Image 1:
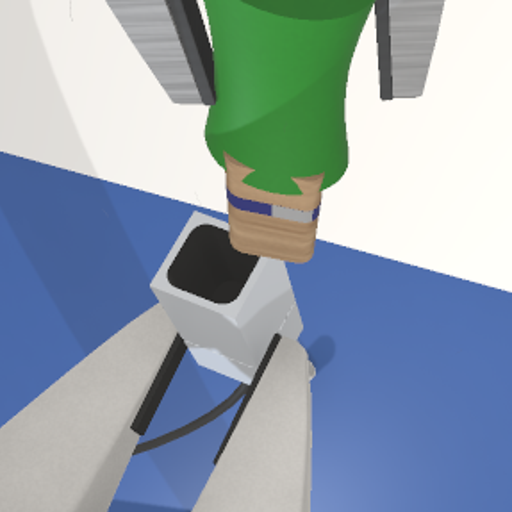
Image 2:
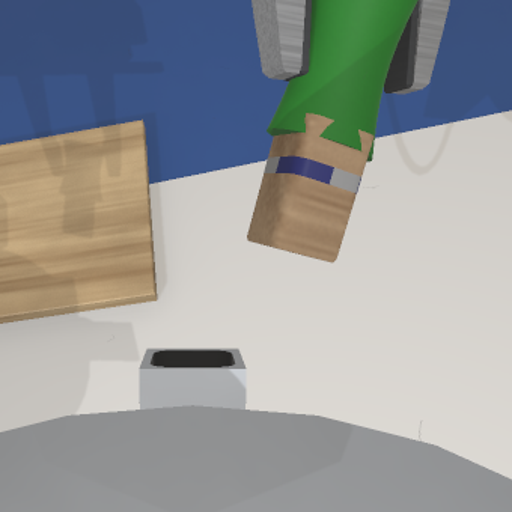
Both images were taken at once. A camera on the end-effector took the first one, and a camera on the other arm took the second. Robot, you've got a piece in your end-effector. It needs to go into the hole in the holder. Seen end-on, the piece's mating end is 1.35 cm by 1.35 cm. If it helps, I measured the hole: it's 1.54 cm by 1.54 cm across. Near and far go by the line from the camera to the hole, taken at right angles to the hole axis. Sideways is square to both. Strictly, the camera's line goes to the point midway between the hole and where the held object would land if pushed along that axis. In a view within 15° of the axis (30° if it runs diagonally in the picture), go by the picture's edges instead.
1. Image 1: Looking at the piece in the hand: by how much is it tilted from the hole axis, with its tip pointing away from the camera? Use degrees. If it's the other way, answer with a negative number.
10
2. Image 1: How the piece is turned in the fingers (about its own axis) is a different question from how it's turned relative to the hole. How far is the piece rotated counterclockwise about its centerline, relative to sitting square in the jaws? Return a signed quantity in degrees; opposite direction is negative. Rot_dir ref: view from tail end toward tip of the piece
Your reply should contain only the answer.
-6
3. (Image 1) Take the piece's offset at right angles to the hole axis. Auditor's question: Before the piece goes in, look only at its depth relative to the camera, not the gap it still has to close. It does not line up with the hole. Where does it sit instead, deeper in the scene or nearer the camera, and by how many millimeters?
Nearer the camera, 12.0 mm
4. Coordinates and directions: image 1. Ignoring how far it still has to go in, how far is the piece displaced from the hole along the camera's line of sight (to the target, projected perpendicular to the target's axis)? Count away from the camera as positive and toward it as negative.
-12.0 mm
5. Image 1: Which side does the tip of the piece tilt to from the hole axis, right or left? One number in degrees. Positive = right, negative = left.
-10
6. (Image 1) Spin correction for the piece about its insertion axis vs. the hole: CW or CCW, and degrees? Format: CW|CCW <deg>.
CW 19
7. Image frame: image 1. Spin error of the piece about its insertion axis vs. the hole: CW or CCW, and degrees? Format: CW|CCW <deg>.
CCW 19
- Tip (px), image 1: [275, 222]
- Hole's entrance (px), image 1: [214, 263]
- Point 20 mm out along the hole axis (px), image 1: [180, 187]
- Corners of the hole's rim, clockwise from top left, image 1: [197, 219], [267, 245], [231, 309], [160, 281]
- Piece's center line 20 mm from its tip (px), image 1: [278, 137]
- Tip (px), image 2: [289, 251]
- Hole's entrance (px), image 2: [192, 358]
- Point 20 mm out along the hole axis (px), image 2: [192, 249]
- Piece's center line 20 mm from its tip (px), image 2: [322, 137]
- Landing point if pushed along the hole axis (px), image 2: [285, 357]
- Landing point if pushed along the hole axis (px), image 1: [295, 292]
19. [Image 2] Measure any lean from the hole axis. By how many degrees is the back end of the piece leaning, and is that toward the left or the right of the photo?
14°, toward the right.
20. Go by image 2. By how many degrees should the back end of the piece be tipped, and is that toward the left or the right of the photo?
14°, toward the left.
